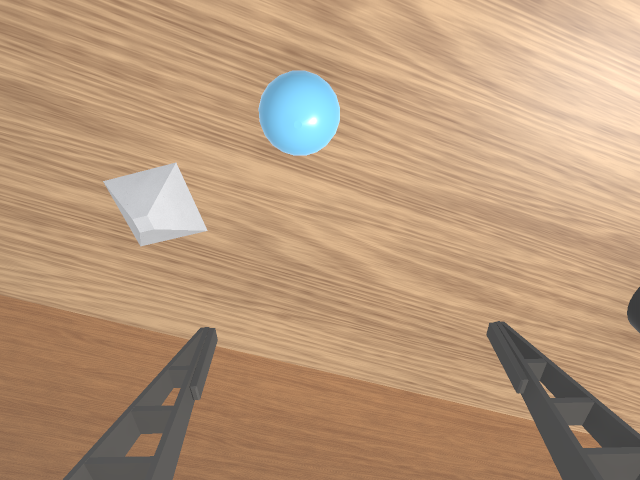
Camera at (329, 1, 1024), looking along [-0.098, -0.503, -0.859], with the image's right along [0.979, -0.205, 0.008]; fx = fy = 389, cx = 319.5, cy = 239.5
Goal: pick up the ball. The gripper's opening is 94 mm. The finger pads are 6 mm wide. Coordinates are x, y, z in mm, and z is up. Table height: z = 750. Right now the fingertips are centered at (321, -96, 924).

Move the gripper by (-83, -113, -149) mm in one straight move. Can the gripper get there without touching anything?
Yes.

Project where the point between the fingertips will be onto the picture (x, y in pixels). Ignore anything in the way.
(263, 317)

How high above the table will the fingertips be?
25 mm

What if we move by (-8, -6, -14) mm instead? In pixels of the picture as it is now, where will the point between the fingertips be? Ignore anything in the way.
(331, 318)

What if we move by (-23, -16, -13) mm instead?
(299, 345)

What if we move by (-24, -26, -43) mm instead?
(303, 313)

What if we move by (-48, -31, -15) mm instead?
(250, 374)
